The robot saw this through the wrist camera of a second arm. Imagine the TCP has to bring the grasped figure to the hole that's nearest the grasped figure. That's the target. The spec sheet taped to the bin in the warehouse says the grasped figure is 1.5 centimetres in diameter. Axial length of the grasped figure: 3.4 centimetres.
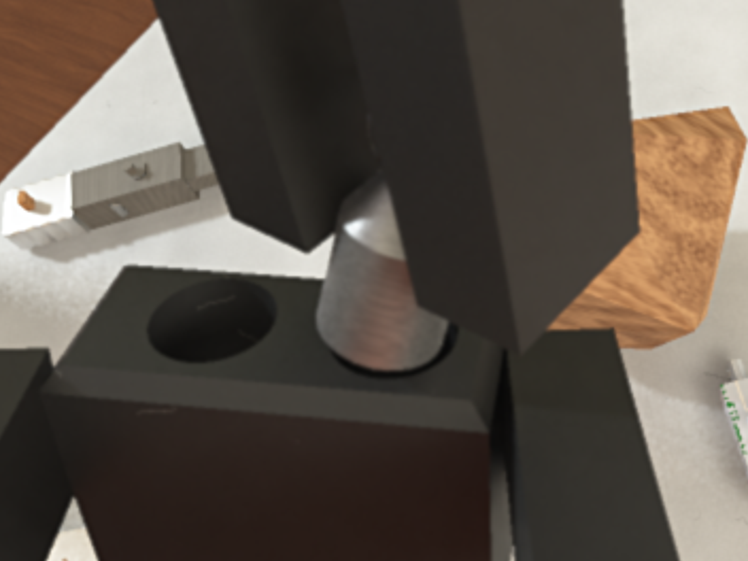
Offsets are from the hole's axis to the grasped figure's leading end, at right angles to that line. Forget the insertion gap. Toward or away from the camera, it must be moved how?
Away from the camera

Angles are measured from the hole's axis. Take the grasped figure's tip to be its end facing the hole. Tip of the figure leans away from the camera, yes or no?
No

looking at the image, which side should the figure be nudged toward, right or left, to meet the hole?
right

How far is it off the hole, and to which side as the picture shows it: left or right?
1.6 mm to the left

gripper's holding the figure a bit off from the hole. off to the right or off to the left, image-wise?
to the left

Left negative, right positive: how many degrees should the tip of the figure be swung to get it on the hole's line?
16°

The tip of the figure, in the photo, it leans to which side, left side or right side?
left
